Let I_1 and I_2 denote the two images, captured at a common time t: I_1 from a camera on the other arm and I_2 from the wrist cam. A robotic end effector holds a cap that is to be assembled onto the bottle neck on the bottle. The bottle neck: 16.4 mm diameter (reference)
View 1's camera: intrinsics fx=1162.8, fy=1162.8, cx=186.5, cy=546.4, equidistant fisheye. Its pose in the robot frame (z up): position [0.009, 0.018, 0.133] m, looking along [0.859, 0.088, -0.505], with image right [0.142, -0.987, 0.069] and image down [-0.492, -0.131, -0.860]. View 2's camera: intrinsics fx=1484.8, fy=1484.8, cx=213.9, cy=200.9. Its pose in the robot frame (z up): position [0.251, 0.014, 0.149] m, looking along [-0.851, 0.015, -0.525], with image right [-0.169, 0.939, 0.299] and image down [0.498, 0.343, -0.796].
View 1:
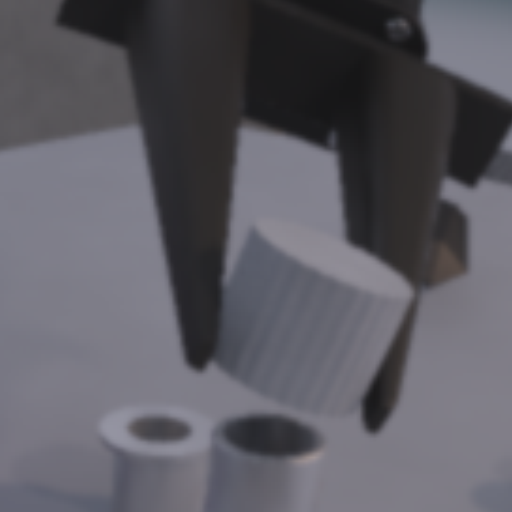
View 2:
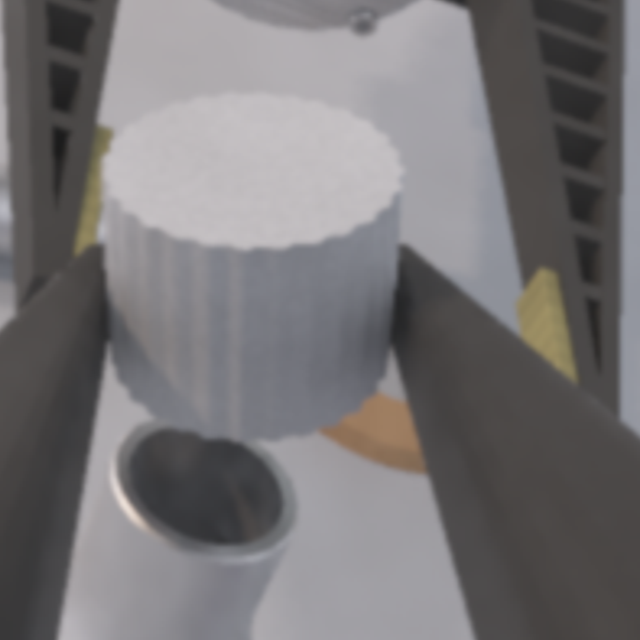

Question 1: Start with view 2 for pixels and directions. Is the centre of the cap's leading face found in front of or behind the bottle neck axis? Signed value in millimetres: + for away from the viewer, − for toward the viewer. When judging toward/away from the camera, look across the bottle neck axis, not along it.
4.2

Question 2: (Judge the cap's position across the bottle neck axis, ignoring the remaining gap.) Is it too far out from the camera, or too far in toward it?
Too far out from the camera, 4.2 mm.

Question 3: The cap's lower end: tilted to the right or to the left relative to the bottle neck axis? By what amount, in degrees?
17 deg right
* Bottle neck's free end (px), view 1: (269, 435)
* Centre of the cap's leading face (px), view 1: (280, 372)
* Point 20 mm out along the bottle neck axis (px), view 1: (284, 300)
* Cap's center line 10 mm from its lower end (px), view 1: (310, 307)
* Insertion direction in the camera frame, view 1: [-0.07, 0.86, 0.50]
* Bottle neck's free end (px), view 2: (206, 483)
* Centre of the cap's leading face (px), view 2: (249, 349)
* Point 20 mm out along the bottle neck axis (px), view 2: (285, 298)
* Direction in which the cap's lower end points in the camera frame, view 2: [0.00, 0.84, 0.54]
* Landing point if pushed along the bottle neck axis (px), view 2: (208, 447)
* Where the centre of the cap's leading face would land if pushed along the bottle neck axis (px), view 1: (272, 448)
